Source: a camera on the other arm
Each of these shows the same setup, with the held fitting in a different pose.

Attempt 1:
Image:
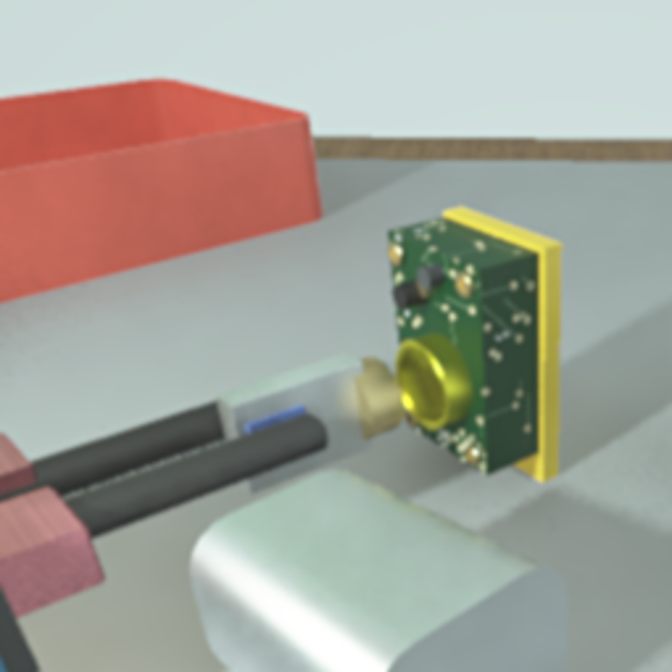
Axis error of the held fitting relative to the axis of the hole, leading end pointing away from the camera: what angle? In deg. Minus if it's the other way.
0

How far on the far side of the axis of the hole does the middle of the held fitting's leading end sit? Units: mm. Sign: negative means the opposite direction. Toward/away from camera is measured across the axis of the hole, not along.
4.8

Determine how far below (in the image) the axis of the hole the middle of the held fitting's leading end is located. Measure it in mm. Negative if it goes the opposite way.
-2.1

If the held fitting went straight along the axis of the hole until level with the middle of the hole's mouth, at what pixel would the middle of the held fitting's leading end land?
(410, 382)

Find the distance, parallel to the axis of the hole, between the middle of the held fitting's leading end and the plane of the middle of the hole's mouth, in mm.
10.1 mm

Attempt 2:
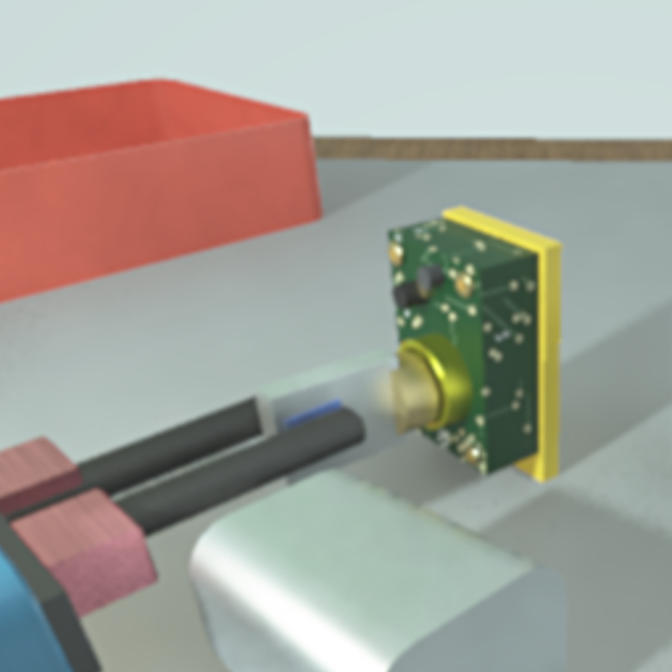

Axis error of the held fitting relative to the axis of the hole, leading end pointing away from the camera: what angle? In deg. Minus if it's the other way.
0

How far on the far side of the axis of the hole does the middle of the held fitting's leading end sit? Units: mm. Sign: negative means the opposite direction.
0.0

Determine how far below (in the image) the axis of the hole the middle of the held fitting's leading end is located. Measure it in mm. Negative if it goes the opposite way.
0.0

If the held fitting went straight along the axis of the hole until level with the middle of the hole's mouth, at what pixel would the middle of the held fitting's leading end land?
(420, 386)

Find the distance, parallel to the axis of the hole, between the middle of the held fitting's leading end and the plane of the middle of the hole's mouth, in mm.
1.3 mm

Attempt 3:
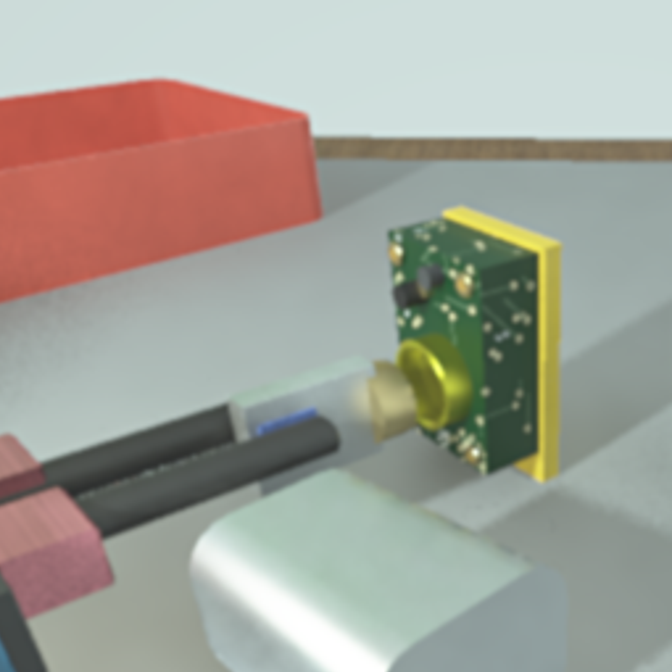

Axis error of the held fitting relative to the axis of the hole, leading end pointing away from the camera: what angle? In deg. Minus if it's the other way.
0

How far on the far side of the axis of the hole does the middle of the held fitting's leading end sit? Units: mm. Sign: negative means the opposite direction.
0.0

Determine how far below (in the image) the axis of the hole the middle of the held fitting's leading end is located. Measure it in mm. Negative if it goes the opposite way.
0.0

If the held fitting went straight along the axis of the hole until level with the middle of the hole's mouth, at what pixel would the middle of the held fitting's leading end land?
(420, 386)

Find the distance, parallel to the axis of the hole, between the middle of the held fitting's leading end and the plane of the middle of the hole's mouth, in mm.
9.3 mm

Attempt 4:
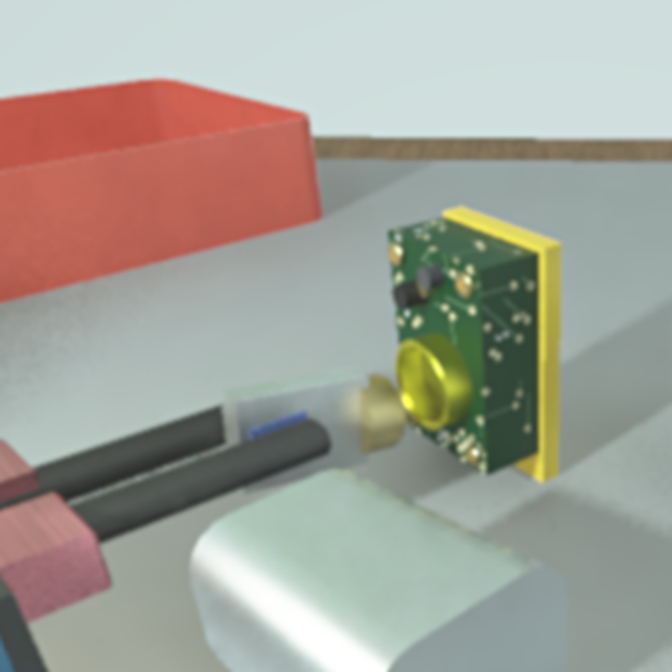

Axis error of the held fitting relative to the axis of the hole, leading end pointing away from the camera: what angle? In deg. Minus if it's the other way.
3

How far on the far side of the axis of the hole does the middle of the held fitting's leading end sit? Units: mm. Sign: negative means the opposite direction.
6.4

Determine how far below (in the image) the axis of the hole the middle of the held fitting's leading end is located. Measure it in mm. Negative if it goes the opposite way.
3.1

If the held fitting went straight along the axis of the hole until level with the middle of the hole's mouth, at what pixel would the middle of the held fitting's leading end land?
(414, 399)

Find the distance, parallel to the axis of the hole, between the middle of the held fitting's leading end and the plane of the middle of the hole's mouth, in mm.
10.9 mm

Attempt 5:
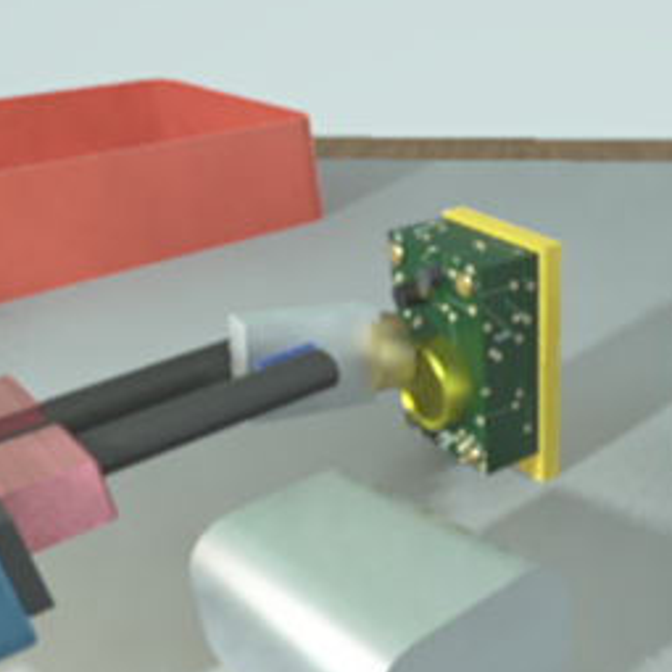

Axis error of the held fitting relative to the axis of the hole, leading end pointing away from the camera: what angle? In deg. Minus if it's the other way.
4

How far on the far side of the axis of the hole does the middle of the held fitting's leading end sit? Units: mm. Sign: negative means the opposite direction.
-0.2

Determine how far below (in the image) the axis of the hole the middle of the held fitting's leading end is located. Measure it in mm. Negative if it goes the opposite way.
-12.9

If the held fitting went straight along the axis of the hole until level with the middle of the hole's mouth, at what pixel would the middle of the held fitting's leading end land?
(405, 345)

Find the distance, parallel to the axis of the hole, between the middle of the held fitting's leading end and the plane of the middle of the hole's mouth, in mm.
4.1 mm

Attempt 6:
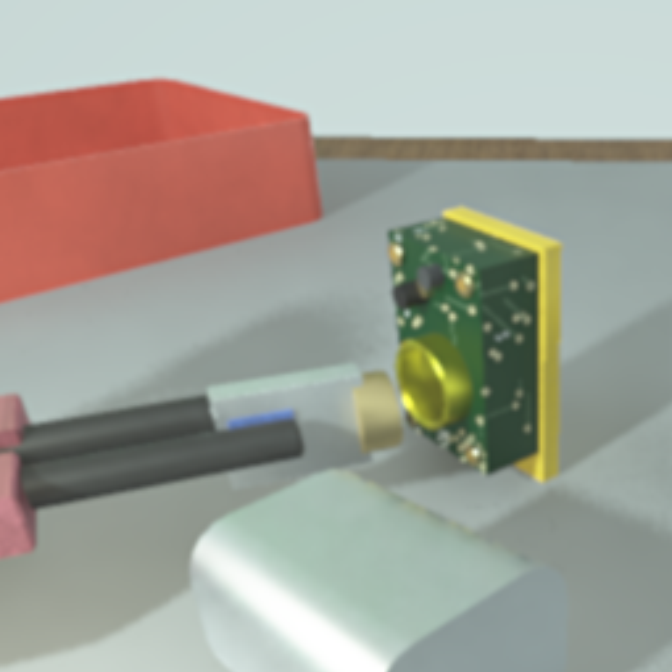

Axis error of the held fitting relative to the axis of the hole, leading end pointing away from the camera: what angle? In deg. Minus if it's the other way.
-16

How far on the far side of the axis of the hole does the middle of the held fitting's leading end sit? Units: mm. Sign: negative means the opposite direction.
-5.0

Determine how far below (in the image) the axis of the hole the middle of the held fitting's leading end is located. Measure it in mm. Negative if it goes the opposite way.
3.1

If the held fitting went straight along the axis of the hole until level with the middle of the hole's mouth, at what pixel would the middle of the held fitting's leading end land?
(431, 393)

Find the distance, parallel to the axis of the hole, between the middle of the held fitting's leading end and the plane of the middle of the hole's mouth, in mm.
14.5 mm

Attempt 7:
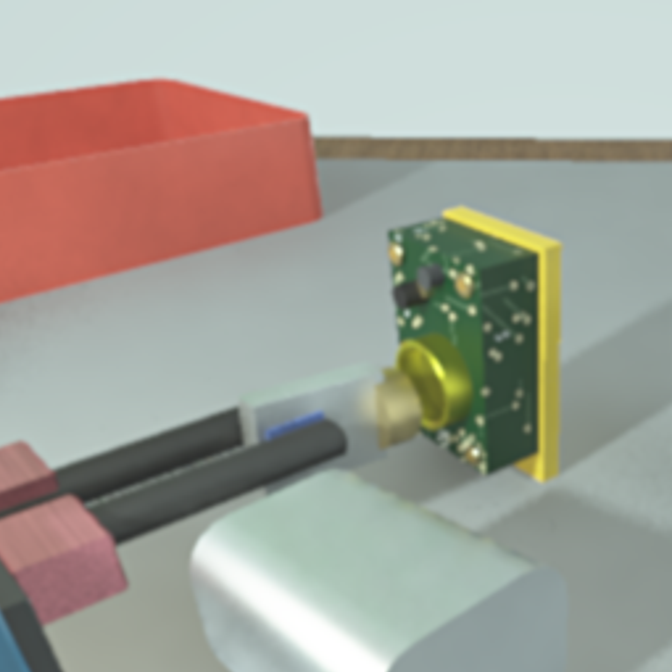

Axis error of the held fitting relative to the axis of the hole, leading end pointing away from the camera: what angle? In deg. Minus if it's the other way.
2

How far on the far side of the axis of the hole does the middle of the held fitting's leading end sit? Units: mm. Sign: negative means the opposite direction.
2.4

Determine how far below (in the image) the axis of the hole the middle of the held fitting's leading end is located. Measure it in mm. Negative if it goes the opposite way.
2.7

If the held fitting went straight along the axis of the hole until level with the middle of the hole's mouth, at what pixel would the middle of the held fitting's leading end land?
(419, 396)

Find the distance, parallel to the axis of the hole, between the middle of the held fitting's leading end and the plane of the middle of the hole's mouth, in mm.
7.1 mm
